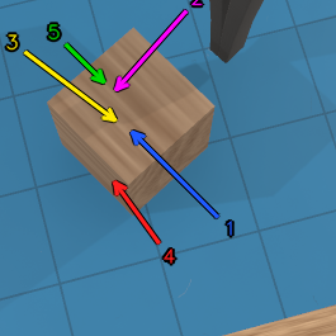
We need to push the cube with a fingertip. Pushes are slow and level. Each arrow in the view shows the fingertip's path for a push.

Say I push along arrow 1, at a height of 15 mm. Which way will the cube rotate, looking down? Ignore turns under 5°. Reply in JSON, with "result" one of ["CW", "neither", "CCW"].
{"result": "neither"}
